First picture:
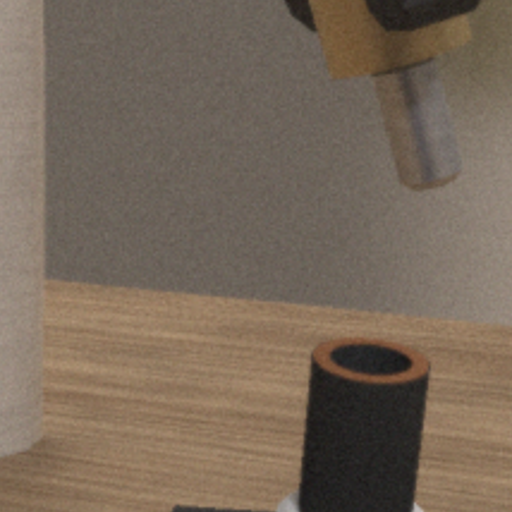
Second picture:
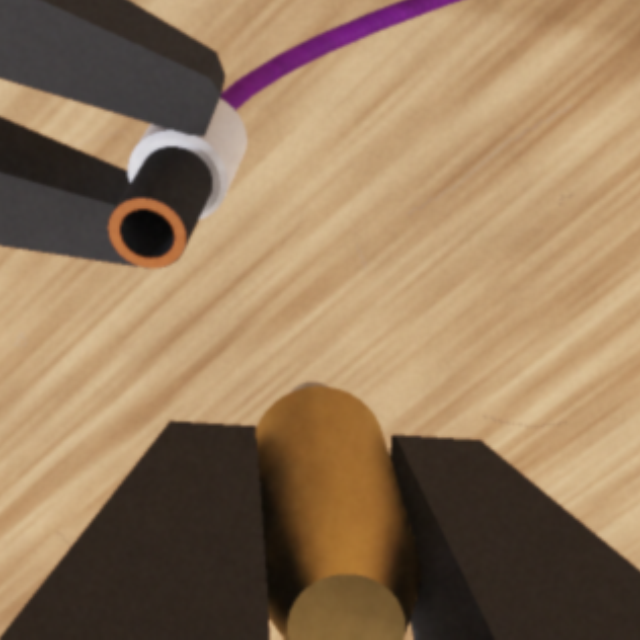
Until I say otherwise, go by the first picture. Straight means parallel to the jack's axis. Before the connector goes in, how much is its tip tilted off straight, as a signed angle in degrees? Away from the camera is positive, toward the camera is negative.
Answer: -1.9°

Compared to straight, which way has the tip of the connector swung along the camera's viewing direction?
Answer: Toward the camera

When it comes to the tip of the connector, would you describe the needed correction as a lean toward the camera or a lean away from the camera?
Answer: Away

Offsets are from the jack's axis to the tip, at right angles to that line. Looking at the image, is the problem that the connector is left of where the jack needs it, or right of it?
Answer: It's right of it.

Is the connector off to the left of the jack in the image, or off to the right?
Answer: It's off to the right.

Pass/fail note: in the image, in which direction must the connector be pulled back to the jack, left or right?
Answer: Left

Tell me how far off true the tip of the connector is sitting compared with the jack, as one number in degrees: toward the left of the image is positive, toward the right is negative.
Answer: -20.8°

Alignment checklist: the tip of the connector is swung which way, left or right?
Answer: right

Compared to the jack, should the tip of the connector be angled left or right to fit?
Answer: Left.

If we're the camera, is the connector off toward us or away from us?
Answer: away from us

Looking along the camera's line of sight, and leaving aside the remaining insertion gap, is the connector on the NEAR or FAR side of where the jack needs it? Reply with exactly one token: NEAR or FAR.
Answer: FAR
